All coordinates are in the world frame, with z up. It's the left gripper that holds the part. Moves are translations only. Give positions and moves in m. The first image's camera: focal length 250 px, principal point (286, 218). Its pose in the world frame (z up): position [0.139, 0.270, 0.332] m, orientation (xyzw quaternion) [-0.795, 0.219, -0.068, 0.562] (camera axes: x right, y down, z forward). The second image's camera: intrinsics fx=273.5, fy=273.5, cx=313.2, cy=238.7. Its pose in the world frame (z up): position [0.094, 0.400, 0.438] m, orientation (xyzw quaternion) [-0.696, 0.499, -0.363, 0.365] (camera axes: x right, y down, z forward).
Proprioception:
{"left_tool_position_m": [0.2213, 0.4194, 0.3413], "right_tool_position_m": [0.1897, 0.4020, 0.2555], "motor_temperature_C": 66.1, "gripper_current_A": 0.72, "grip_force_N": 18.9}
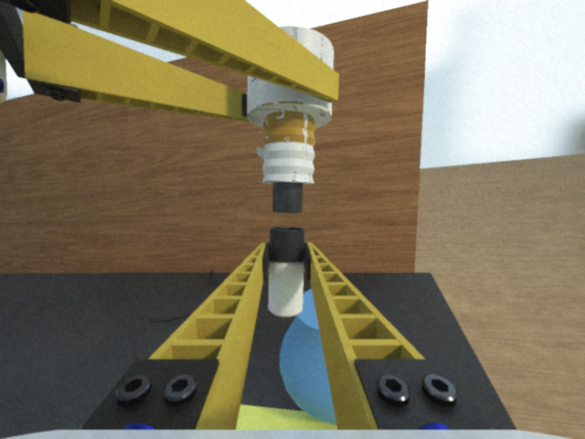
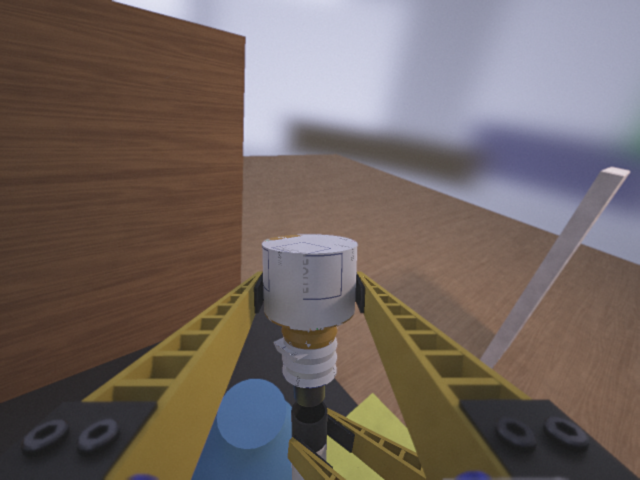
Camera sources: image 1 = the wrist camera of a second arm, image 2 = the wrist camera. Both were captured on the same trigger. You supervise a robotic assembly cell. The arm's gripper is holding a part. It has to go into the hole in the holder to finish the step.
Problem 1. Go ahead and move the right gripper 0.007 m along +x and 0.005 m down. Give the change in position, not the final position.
[0.0070, 0.0000, -0.0050]
